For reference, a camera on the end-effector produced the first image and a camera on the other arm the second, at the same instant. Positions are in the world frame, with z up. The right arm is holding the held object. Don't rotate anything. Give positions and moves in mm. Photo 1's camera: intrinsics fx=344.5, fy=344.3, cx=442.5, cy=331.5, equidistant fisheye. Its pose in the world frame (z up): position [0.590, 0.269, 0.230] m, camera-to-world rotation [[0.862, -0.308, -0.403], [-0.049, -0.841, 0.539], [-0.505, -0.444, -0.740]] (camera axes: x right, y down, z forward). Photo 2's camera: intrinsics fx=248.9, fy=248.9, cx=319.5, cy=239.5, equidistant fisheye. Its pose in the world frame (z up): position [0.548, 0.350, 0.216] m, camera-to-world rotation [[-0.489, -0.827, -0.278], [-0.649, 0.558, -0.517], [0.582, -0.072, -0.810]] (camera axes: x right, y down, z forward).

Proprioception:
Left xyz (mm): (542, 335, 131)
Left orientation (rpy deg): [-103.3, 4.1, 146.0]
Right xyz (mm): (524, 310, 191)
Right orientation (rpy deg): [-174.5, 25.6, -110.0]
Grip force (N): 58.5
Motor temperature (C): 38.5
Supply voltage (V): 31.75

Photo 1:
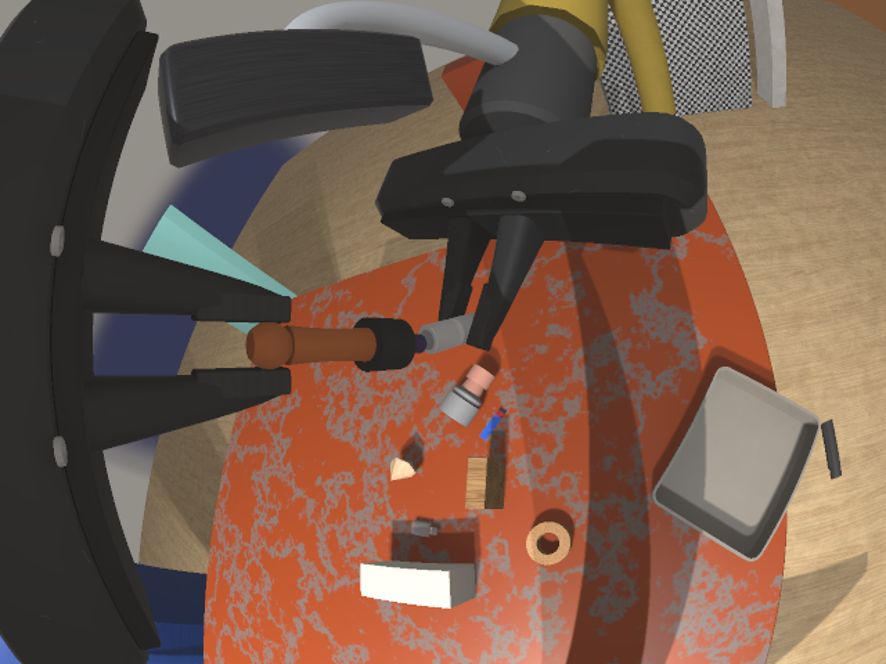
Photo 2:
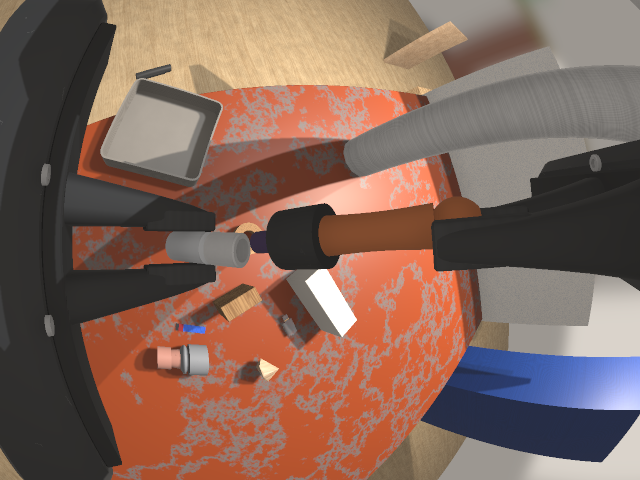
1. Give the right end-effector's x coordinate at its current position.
524 mm
